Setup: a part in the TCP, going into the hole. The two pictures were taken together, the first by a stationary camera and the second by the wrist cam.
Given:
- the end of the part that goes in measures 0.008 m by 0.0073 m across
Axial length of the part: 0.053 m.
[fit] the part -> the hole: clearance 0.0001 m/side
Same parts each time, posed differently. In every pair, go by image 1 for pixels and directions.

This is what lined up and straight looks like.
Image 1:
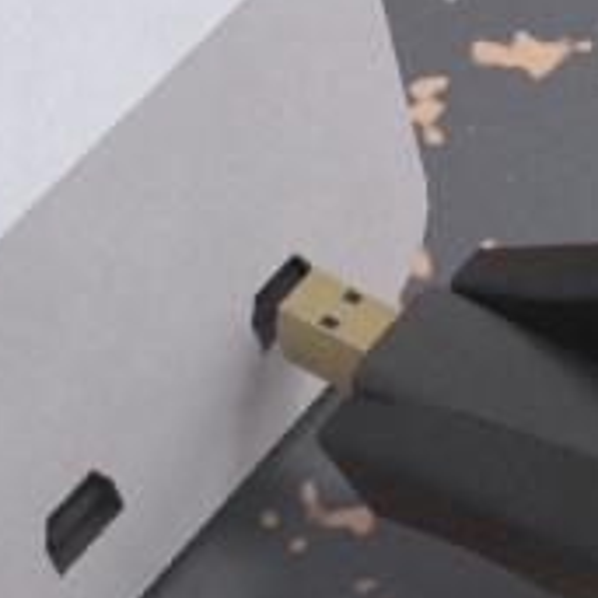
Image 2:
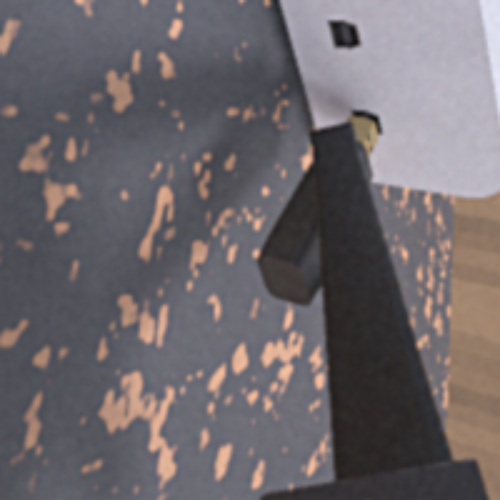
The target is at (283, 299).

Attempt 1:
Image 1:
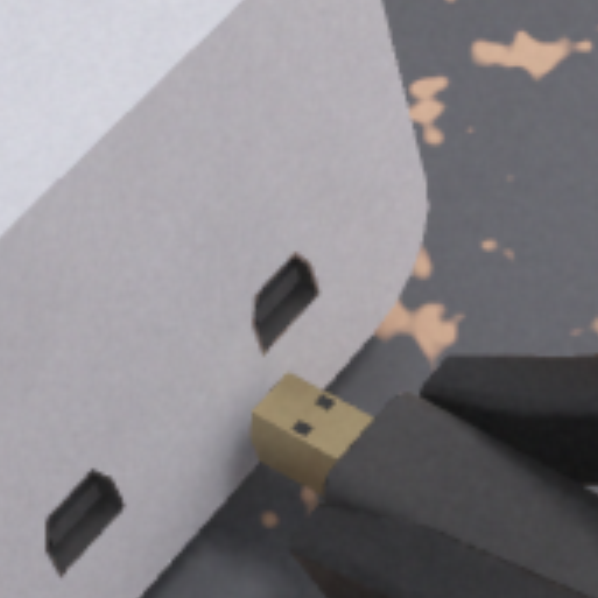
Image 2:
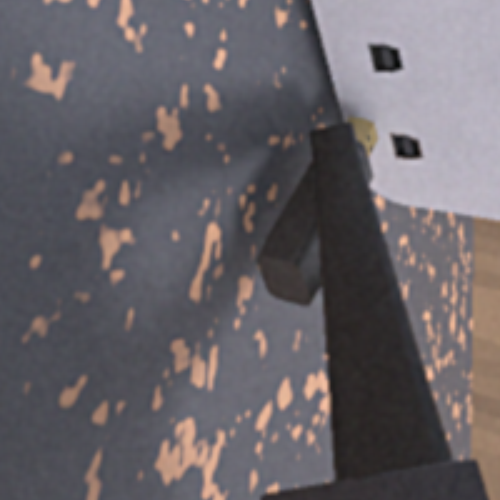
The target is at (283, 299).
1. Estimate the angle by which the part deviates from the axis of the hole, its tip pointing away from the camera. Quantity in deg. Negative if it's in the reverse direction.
-0.8
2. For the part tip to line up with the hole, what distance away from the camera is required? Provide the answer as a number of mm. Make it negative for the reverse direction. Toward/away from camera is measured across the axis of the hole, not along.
-7
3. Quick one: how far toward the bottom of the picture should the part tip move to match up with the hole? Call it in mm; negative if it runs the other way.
-10
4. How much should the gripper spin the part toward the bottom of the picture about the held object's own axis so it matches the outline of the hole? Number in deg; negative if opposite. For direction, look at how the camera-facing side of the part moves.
-0.5
